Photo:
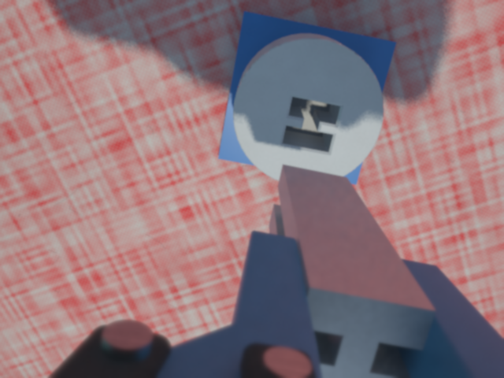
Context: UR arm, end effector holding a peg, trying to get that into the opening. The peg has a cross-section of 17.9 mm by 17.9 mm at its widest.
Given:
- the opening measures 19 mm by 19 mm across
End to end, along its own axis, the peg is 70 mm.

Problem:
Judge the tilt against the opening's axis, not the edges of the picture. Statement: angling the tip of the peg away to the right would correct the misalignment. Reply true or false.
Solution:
true
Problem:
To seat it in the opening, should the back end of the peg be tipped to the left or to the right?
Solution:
left
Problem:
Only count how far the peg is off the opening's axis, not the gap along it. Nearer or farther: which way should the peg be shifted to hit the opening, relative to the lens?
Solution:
Nearer
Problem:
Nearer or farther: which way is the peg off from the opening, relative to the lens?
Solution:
Farther
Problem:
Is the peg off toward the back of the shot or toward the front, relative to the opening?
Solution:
Toward the back
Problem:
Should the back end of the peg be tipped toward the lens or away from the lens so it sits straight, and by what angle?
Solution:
Away from the lens, 4°
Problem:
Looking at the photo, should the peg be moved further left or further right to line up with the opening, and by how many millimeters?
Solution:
Further right, 7.8 mm
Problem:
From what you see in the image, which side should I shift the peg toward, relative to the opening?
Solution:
The right
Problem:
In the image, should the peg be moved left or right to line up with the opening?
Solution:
Right
